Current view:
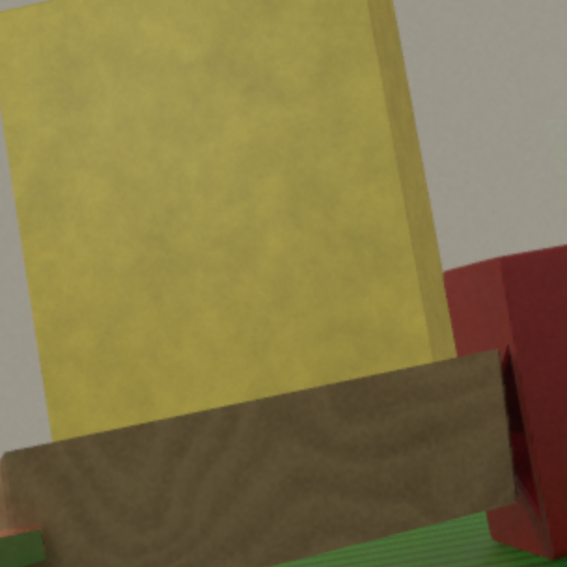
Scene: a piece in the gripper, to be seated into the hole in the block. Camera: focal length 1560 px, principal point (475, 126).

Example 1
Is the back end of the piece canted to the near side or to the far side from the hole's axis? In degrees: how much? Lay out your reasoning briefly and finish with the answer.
If it were straight, the piece would be seen about 74° from end-on
It's seen about 66° from end-on
Its back end leans 74 - 66 = 8° to the near side, so its tip points to the far side
So: 8 degrees to the near side
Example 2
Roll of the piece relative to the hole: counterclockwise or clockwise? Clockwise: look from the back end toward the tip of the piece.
clockwise
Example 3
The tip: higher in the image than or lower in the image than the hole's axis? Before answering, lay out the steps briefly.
Tip at (491, 418), hole at (509, 431)
Gap along the axis ≈ 4.5 mm
Pushed straight in, it lands at (505, 415)
Its miss has a component of 16.6 px toward the top of the picture
Scale that way ≈ 3.56 px/mm
Offset = 16.6 / 3.56 = 4.7 mm
So: higher
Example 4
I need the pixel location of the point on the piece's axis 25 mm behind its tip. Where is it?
(411, 436)
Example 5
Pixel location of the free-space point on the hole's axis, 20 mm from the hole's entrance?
(443, 445)
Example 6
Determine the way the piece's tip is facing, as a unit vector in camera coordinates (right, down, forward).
[0.89, -0.13, 0.43]
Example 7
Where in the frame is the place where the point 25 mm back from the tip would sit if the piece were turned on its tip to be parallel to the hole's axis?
(407, 436)
